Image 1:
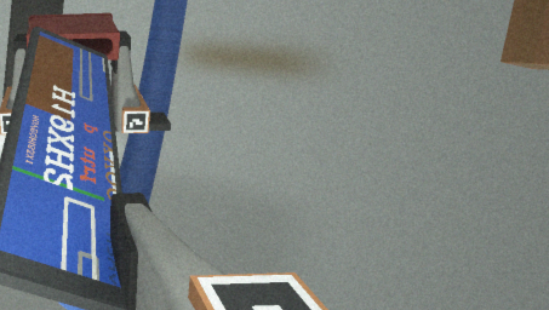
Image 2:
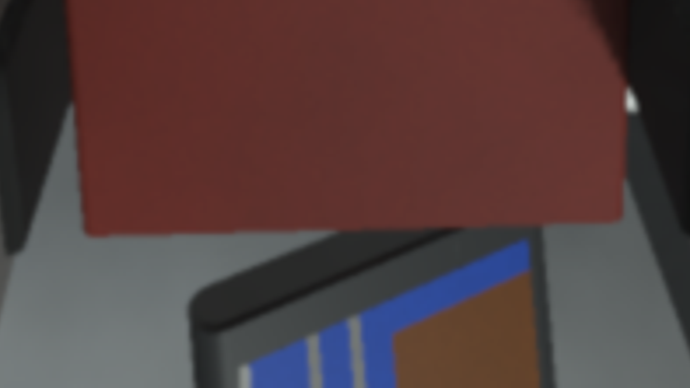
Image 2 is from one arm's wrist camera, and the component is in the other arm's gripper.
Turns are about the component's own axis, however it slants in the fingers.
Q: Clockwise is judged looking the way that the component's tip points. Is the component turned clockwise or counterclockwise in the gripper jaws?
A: clockwise
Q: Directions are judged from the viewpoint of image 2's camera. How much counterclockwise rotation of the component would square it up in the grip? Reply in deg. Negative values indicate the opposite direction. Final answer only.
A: -25
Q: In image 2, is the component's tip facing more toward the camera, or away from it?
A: toward
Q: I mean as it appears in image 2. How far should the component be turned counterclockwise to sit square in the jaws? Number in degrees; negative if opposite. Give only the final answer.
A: -25
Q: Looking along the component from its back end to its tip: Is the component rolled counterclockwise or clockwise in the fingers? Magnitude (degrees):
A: clockwise, 25°
